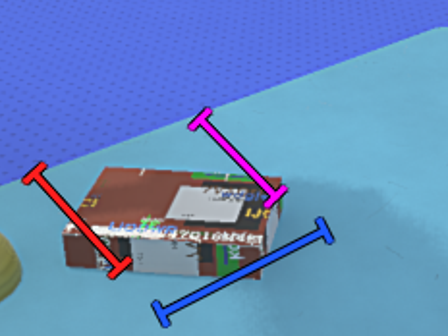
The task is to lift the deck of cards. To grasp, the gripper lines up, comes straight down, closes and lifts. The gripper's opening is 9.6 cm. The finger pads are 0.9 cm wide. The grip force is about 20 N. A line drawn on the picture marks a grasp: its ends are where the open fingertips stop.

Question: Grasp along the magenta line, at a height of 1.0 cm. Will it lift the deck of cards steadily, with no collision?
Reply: No
